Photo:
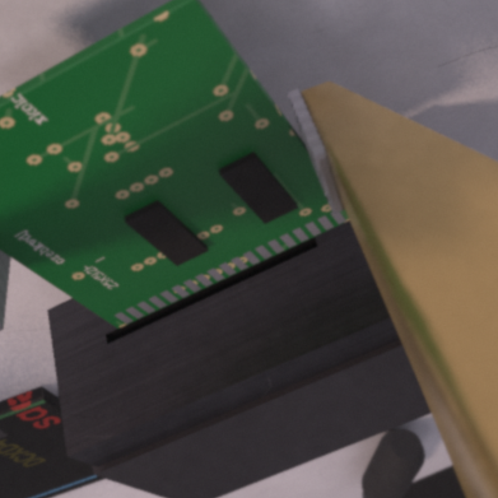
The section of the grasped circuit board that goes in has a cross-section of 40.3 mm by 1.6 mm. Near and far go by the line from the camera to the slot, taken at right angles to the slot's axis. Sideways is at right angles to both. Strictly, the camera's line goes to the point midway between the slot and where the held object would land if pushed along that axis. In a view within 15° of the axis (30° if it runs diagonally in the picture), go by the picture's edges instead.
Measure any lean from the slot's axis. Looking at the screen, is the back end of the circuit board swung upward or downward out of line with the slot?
upward

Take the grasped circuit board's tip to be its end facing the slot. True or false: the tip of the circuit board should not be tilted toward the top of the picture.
False

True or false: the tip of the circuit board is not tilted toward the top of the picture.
True

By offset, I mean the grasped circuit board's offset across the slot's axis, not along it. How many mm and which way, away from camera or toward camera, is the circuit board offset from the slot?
10.0 mm toward the camera.
